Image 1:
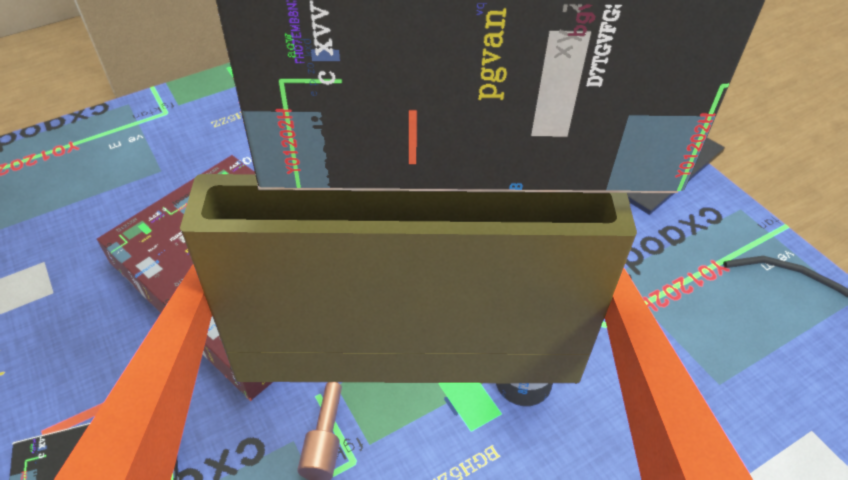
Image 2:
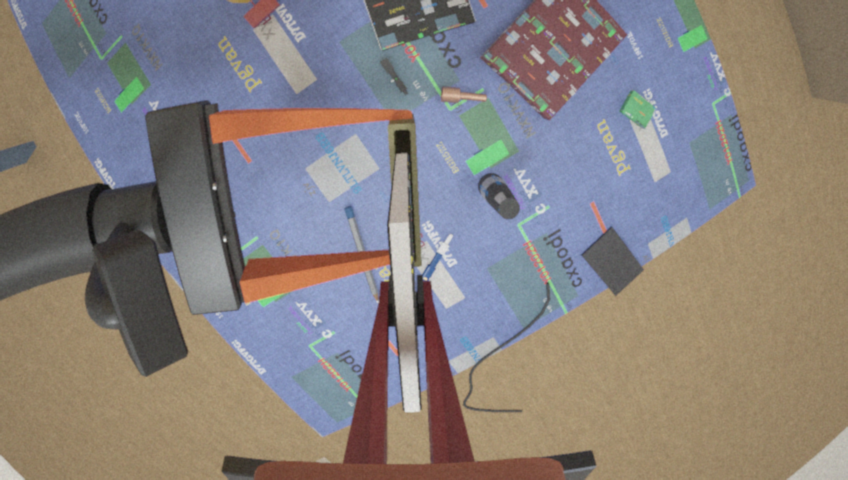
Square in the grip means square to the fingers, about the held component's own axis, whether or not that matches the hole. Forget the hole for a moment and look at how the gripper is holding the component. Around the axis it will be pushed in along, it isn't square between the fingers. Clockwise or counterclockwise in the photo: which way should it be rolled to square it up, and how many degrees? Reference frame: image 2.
clockwise, 3 degrees
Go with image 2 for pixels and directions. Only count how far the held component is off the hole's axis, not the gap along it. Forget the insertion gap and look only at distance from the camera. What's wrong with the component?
Too far from the camera.
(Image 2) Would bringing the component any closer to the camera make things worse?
No
